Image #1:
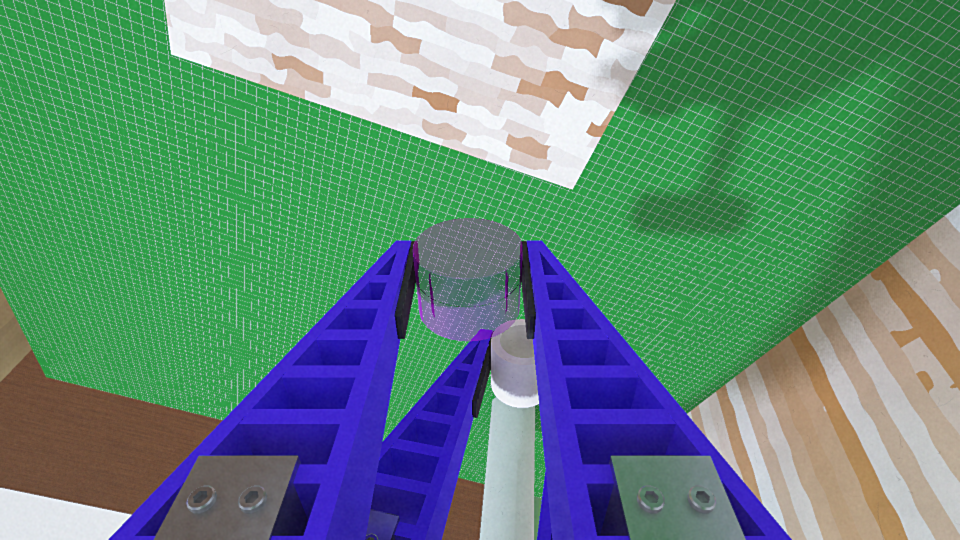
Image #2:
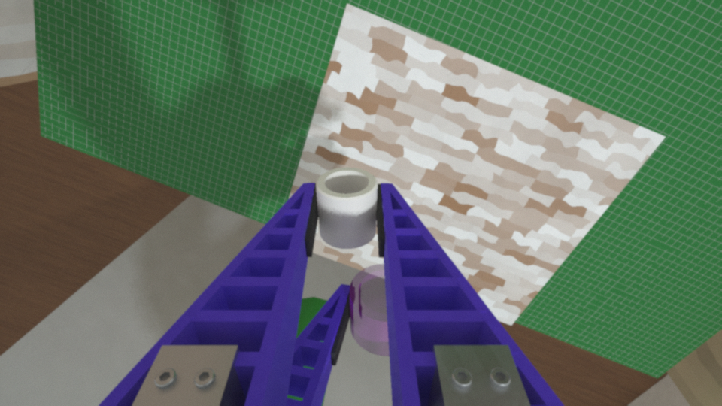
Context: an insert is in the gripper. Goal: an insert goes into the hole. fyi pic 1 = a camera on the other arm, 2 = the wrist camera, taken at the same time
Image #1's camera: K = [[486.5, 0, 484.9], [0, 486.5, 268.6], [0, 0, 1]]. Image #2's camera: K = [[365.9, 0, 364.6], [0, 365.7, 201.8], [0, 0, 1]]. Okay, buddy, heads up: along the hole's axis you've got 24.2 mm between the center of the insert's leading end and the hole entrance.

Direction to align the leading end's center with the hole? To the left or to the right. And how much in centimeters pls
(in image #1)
1.92 cm left

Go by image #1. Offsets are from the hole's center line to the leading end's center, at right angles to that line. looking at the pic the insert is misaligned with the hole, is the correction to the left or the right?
to the left

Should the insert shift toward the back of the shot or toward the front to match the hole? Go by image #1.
Toward the front

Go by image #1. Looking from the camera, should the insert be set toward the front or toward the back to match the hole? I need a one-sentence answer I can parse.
It should be set toward the front.
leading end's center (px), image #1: (523, 340)
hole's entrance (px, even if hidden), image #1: (469, 305)
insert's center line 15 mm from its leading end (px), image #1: (521, 368)
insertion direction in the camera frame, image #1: [0.00, -0.81, -0.59]
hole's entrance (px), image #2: (387, 290)
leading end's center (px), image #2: (348, 230)
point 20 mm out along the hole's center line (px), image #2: (389, 257)
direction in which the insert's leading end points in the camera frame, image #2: [-0.01, 0.82, 0.57]
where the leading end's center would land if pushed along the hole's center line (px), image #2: (348, 270)
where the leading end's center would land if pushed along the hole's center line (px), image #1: (526, 290)

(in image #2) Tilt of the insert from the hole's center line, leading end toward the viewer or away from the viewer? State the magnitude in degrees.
0°

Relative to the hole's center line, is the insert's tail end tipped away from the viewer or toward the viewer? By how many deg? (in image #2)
0°

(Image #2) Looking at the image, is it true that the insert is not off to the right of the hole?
Yes

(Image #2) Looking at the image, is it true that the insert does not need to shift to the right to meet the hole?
No
